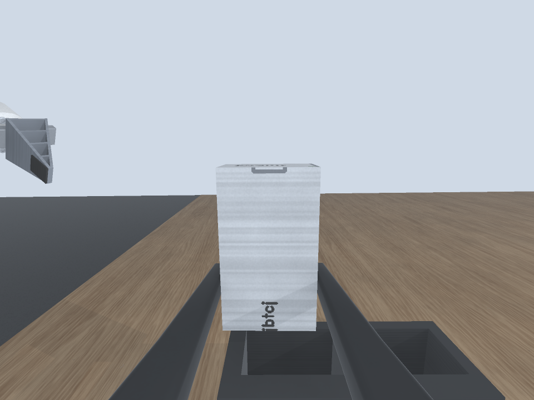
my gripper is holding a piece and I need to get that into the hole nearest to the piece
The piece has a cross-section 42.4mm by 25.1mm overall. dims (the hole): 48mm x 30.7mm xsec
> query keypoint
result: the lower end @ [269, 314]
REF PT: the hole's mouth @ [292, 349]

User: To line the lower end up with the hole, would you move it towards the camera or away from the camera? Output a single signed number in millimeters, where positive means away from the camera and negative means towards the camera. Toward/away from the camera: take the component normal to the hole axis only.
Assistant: -2.9
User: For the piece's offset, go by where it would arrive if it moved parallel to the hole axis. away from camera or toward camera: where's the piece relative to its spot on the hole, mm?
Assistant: away from camera, 2.9 mm
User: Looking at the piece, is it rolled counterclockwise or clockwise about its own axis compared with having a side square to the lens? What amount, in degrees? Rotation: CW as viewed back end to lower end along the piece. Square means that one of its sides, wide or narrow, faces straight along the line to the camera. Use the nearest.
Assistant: 0.8° clockwise
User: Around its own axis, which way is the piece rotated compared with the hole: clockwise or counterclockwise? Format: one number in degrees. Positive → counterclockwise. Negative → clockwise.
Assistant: -0.8
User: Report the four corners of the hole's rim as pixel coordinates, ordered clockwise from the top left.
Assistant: [246, 329], [333, 328], [349, 374], [241, 374]
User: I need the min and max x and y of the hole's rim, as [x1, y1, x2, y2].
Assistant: [241, 328, 349, 374]
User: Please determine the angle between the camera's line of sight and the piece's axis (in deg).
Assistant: 56.2
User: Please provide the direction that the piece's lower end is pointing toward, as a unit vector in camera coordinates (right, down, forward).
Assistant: [0.01, 0.98, 0.19]
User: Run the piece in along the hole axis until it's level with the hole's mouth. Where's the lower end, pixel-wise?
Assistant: [269, 344]
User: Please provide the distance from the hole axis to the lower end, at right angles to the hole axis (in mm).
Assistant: 11.8
